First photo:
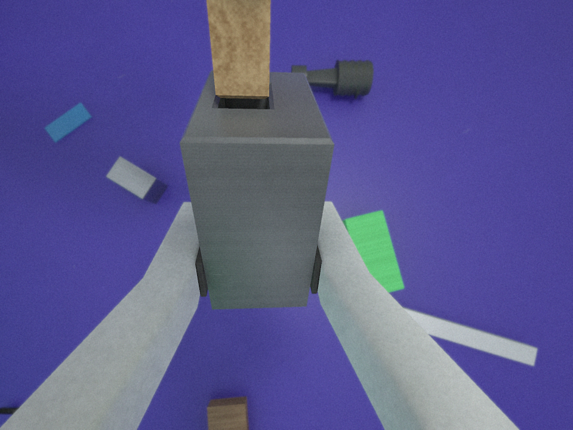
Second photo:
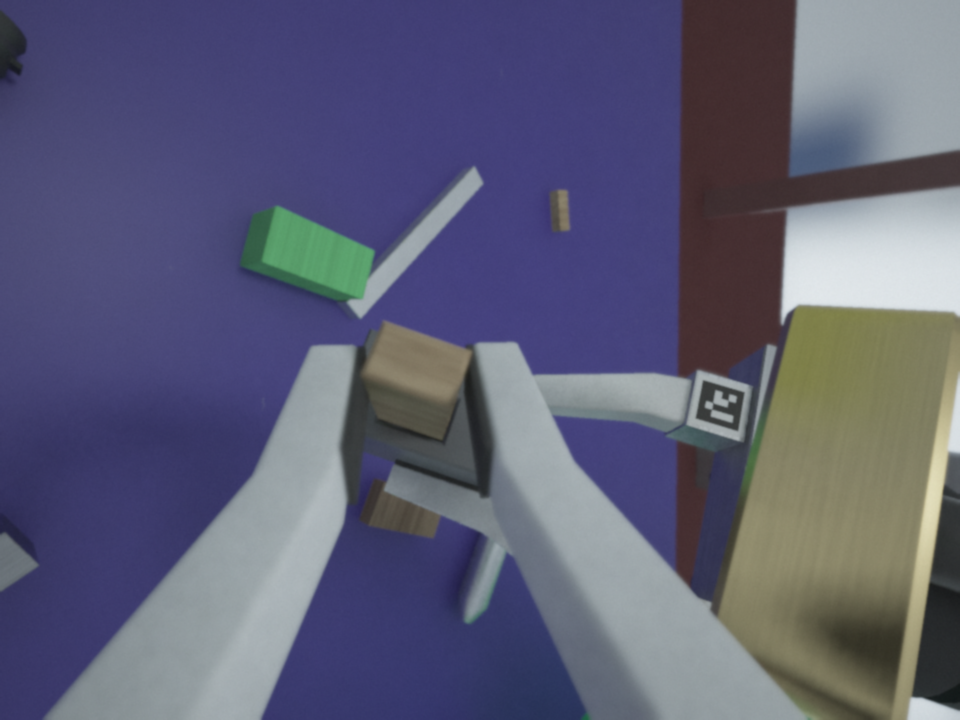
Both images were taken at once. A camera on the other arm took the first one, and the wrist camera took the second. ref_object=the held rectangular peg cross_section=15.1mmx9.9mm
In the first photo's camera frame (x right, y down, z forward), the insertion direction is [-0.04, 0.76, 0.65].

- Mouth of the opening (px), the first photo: (244, 93)
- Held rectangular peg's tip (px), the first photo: (244, 87)
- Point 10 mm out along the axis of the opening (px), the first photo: (242, 38)
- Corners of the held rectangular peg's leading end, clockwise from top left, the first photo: (226, 77), (263, 78), (264, 99), (220, 97)
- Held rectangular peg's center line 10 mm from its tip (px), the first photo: (241, 30)
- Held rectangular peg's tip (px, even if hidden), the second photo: (417, 409)
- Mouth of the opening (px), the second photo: (417, 410)
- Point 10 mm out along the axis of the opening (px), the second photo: (417, 401)
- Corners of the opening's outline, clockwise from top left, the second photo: (394, 379), (456, 400), (442, 442), (378, 419)
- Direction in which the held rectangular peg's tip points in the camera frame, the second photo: [-0.10, 0.27, 0.96]
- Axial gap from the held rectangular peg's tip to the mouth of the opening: 1.3 mm
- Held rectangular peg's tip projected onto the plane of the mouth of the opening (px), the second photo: (417, 410)
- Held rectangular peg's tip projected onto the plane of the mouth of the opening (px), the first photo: (244, 93)

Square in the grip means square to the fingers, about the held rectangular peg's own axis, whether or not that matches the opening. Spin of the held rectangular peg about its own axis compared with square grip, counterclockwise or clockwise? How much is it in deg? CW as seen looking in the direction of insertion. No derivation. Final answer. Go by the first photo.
21° clockwise
